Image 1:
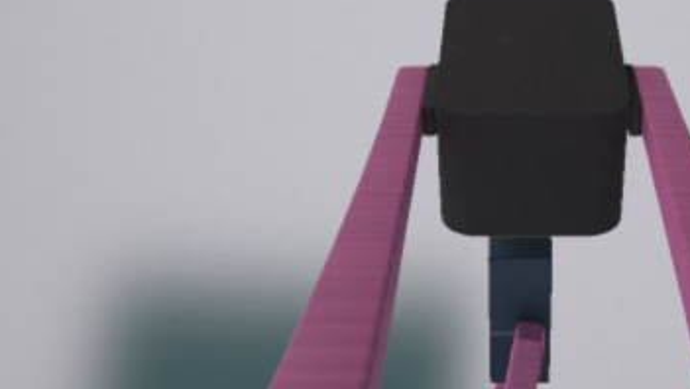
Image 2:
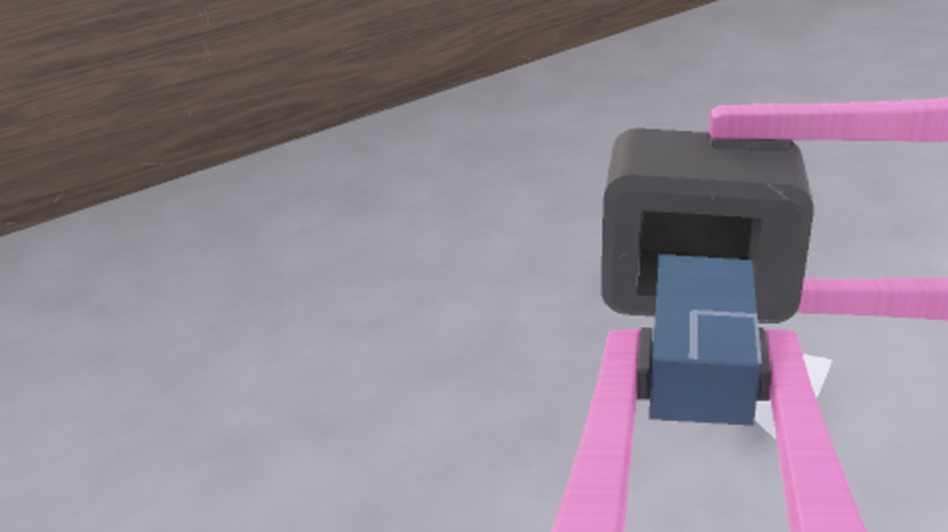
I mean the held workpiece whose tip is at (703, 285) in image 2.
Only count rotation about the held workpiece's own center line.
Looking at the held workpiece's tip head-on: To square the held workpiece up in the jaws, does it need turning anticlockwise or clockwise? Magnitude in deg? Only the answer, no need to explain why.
clockwise, 4 degrees

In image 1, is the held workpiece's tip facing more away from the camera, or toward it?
toward
